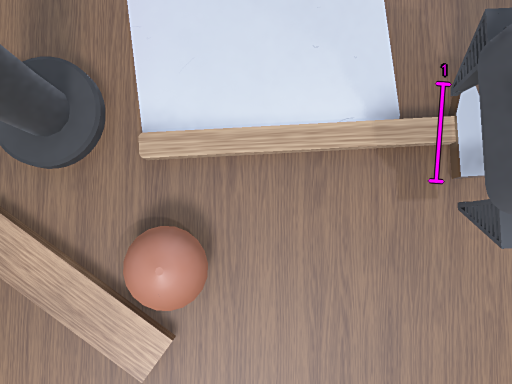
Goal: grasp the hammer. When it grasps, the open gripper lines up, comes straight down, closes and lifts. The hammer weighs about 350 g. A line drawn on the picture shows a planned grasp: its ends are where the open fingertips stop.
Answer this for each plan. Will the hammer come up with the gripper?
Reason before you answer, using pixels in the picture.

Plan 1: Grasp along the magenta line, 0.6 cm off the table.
Open fingertips: (436, 181) and (443, 83)
Way in: clear.
The fingers overlap it by 1.2 cm from their tips.
Width at the pads: 2.1 cm
Once gripped, the pads press on it about 10° from head-on.
Weight: about 350 g
Center of mass: (440, 133), 0.2 cm horizontally from the middle of where it's gripped
The pads can hold that.
Answer: Yes
